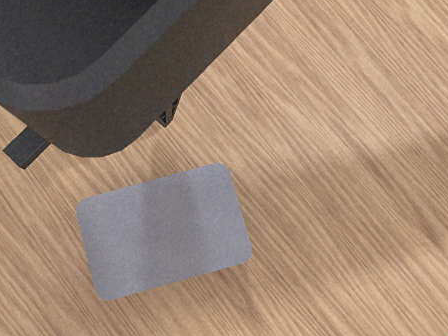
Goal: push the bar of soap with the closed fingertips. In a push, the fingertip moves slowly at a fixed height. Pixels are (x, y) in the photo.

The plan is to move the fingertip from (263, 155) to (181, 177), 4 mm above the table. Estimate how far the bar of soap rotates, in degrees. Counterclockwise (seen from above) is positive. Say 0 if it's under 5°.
18
